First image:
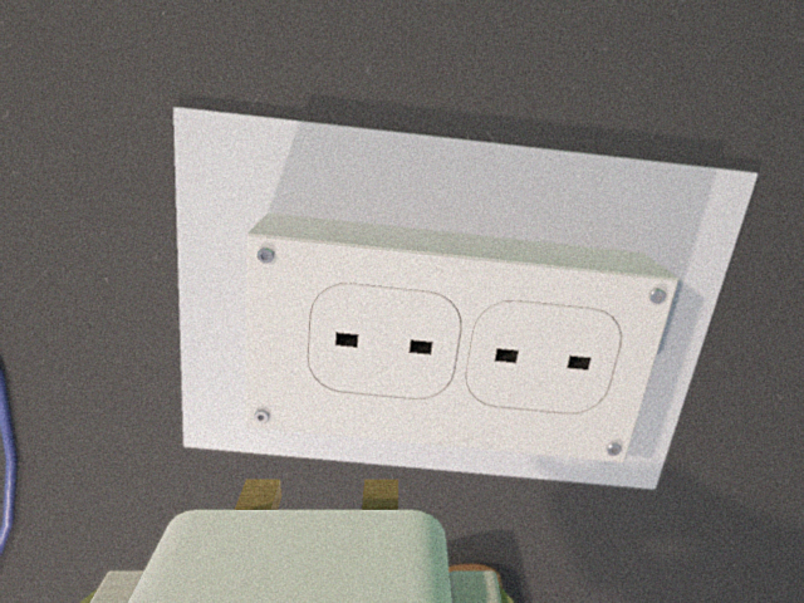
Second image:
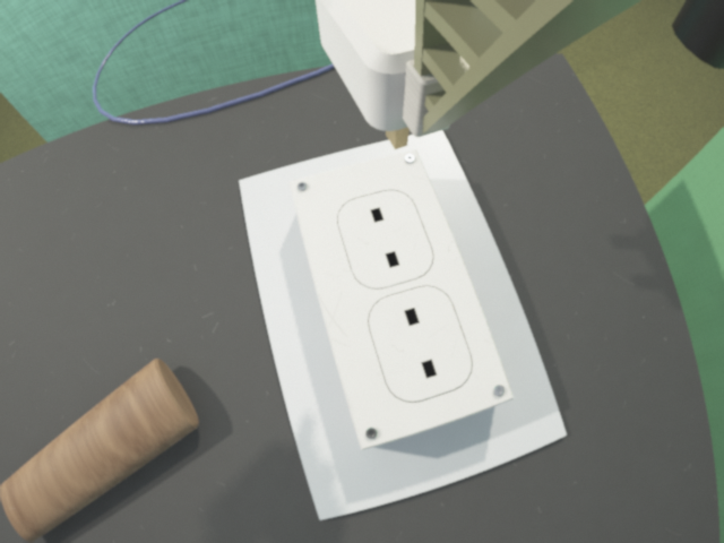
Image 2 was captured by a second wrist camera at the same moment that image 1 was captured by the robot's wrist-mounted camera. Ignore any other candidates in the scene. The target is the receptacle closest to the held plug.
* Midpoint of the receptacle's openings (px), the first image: (383, 343)
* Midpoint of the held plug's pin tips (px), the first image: (323, 486)
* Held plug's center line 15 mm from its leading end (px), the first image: (311, 546)
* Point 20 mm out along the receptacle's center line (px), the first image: (381, 376)
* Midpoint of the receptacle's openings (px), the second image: (384, 236)
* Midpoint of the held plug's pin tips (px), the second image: (380, 115)
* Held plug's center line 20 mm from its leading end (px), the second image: (381, 65)
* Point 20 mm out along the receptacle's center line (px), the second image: (385, 214)
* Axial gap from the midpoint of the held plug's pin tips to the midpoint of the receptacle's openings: 66.1 mm
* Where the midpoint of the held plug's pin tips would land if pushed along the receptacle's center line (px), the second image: (379, 217)
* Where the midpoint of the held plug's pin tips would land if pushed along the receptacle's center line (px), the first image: (351, 338)

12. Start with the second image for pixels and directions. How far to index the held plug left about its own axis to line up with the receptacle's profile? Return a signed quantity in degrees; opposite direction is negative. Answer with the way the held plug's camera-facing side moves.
6

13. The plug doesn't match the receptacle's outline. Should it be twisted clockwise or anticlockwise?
clockwise

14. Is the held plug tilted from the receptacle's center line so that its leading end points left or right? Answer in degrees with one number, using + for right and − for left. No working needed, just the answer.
0

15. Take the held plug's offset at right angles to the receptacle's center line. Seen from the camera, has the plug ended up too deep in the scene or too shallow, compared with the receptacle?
Too deep

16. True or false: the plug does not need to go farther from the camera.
True

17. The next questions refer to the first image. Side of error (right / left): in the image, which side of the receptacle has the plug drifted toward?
Left
